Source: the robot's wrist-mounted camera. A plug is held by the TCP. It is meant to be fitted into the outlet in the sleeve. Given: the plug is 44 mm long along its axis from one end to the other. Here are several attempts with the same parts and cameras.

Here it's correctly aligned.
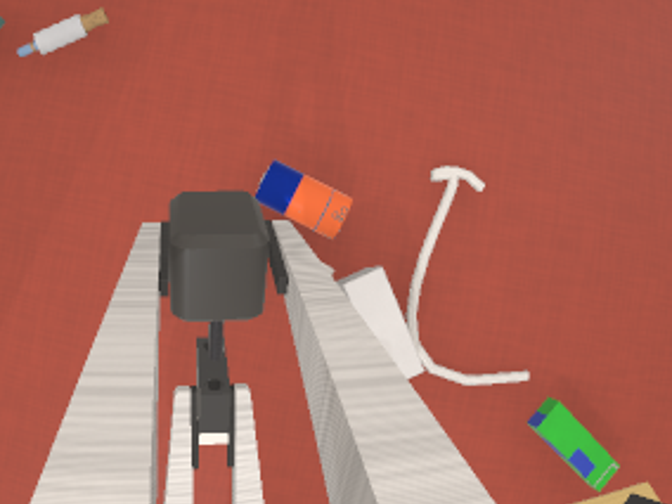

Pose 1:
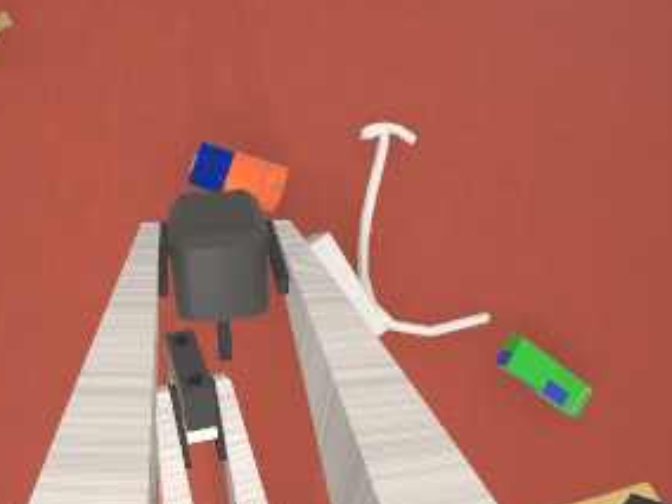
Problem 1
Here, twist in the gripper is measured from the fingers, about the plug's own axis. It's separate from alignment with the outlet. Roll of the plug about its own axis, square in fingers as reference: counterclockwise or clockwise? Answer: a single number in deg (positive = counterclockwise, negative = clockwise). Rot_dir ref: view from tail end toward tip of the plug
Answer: 0
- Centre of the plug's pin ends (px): [223, 338]
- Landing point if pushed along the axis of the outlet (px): [223, 346]

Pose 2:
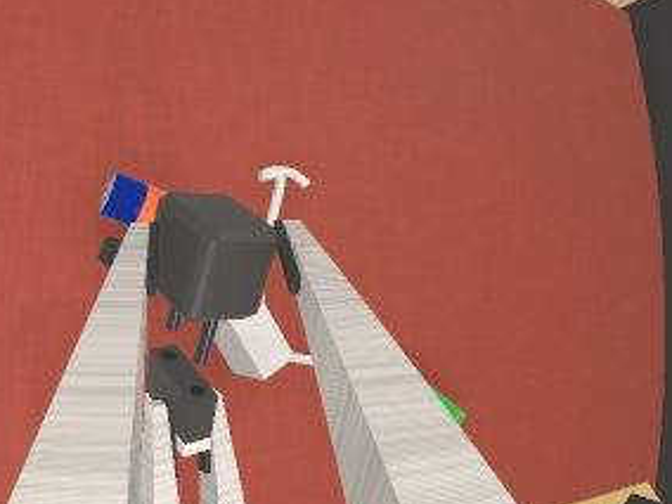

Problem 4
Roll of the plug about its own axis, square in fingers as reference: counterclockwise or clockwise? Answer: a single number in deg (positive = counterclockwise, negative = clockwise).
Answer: 26
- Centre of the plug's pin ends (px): [185, 345]
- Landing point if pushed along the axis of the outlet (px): [182, 371]

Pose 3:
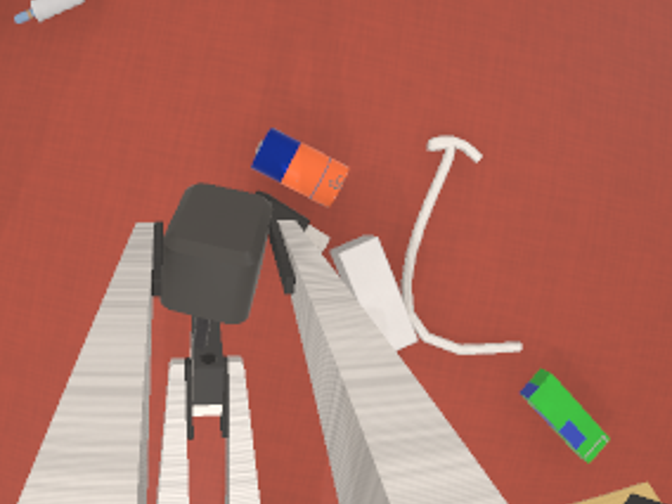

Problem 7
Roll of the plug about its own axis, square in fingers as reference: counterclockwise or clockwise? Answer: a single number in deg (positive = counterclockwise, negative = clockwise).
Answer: -16
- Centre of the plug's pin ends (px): [207, 323]
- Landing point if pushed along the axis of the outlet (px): [206, 337]

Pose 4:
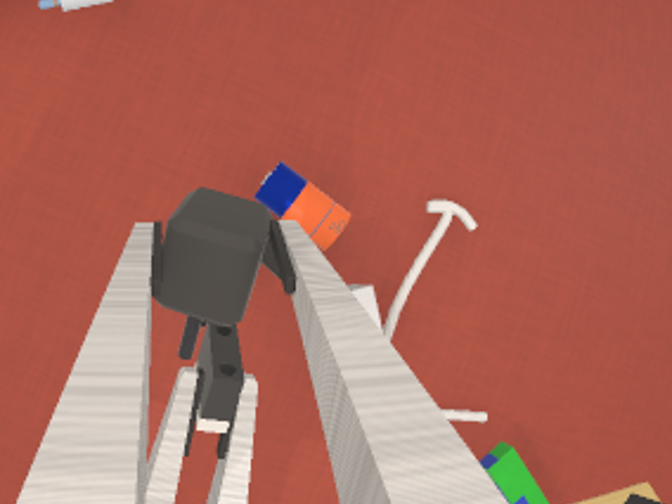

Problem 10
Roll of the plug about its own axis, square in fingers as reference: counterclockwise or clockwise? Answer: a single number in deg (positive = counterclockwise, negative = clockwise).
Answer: -16
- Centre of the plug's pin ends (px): [192, 339]
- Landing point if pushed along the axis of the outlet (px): [191, 341]

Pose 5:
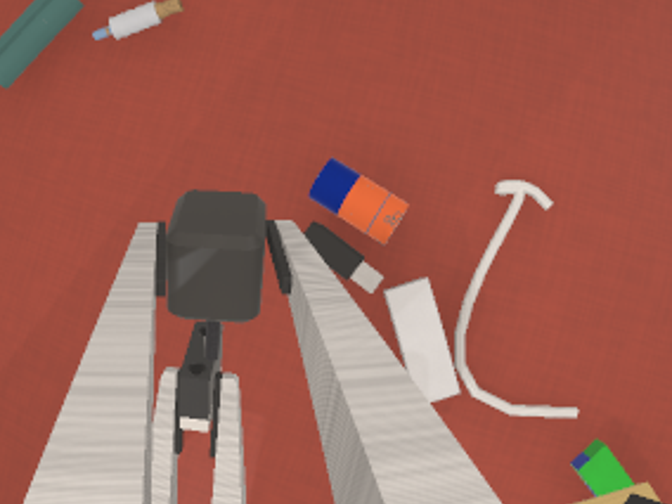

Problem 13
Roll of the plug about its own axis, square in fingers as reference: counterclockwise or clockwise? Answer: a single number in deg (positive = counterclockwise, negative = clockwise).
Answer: -9
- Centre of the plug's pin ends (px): [215, 337]
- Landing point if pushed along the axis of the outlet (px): [214, 350]

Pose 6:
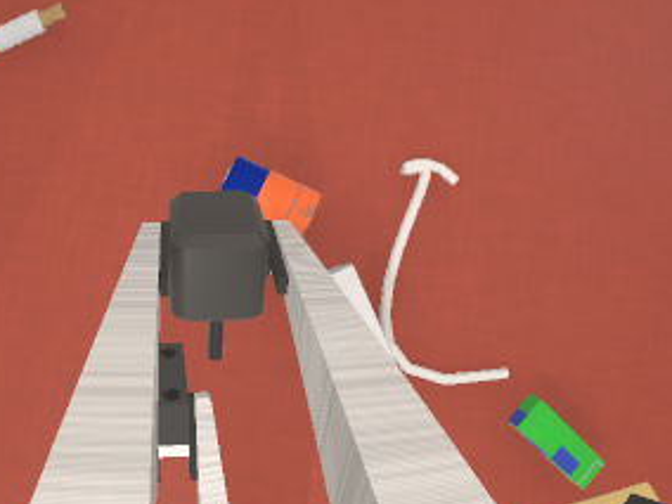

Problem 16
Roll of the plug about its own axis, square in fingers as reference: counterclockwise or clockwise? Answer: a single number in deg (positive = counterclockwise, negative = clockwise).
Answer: 0
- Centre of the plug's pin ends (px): [213, 337]
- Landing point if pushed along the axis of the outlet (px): [213, 350]

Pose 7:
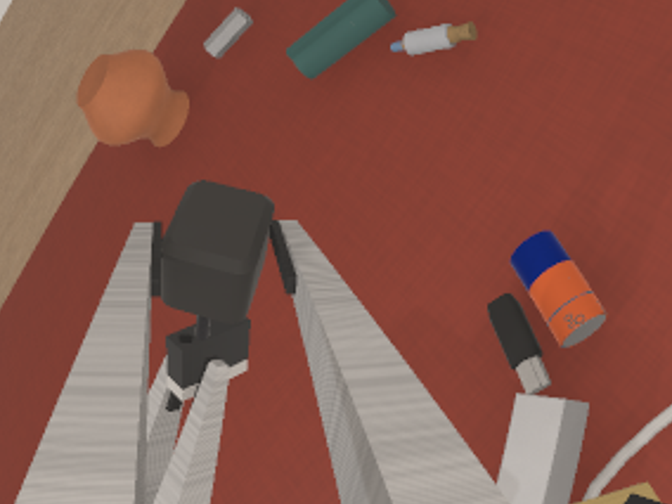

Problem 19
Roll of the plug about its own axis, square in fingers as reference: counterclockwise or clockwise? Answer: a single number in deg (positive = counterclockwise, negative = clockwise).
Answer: -19
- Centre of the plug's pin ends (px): [210, 312]
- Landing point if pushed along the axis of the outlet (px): [210, 332]
